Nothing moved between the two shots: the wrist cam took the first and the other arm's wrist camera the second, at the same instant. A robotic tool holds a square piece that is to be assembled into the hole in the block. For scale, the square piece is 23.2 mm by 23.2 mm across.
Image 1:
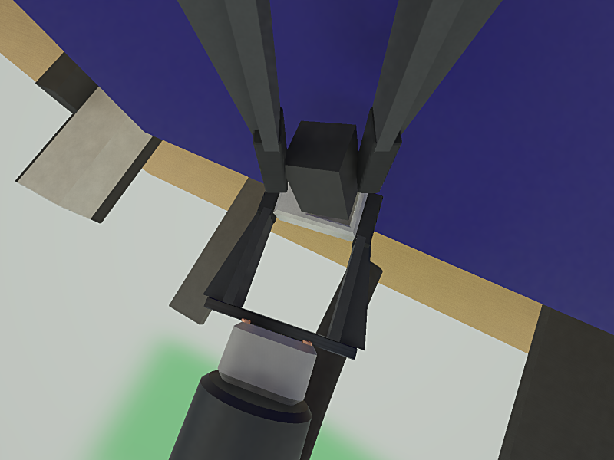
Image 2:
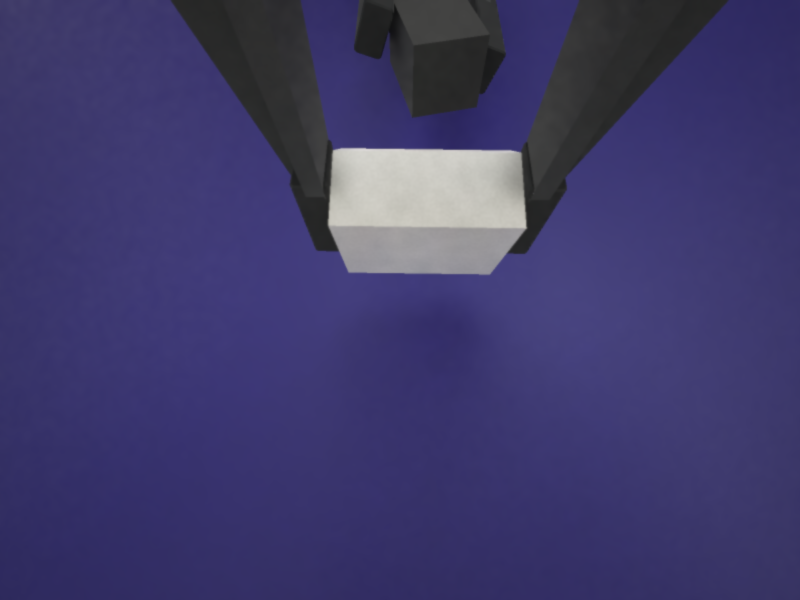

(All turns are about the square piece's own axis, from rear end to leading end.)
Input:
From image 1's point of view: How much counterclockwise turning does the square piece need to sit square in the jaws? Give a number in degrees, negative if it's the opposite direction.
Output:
+19

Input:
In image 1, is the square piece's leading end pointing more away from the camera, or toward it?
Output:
away

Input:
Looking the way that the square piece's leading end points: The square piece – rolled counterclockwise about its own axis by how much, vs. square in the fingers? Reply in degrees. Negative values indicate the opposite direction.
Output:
-19
